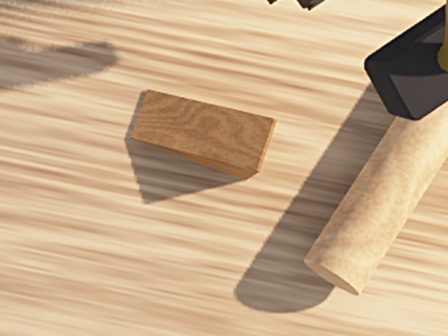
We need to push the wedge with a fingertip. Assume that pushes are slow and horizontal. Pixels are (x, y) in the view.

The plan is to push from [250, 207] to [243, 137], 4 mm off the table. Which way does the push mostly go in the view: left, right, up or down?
up

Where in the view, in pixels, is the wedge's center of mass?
[217, 137]

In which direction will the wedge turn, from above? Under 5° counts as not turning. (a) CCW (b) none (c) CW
a
